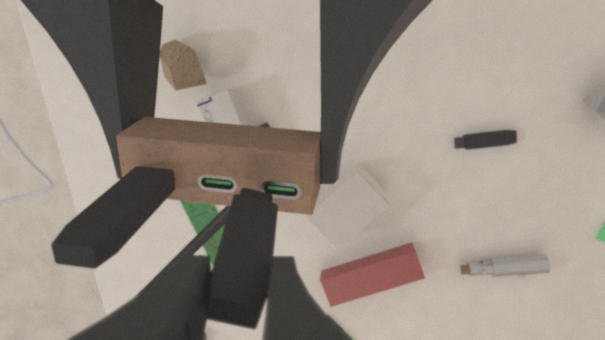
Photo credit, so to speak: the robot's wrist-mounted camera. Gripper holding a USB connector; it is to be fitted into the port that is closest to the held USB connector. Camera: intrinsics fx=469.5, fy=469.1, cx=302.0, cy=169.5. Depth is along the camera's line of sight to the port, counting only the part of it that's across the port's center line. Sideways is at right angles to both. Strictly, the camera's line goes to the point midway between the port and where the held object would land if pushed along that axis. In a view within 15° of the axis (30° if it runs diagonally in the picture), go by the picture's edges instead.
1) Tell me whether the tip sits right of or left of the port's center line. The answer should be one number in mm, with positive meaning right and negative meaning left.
-5
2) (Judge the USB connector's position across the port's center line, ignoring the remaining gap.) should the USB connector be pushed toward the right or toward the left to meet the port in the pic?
toward the right
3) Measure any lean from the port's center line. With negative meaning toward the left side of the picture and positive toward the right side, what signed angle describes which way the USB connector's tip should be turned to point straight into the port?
+9°
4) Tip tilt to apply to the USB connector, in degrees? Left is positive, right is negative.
-9°
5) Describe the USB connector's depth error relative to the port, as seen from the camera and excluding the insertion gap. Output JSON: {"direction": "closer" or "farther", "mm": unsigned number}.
{"direction": "farther", "mm": 3}
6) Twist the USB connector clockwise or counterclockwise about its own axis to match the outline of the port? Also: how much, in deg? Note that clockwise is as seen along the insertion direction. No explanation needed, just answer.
14° counterclockwise
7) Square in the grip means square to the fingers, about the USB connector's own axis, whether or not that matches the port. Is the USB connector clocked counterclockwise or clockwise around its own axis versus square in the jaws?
Clockwise
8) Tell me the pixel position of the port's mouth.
(280, 190)
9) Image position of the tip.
(256, 194)
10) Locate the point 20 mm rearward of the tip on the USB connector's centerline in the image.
(247, 239)
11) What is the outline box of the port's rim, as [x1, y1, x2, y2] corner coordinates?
[263, 184, 297, 196]
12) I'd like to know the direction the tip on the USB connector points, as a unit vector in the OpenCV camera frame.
[0.00, -0.42, 0.91]
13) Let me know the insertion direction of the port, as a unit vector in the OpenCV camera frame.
[0.17, -0.41, 0.90]
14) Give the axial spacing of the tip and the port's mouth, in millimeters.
2
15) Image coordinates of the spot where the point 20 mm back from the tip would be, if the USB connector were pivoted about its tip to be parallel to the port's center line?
(232, 238)
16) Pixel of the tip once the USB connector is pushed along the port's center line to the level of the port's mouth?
(258, 190)
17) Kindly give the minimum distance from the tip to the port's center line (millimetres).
6
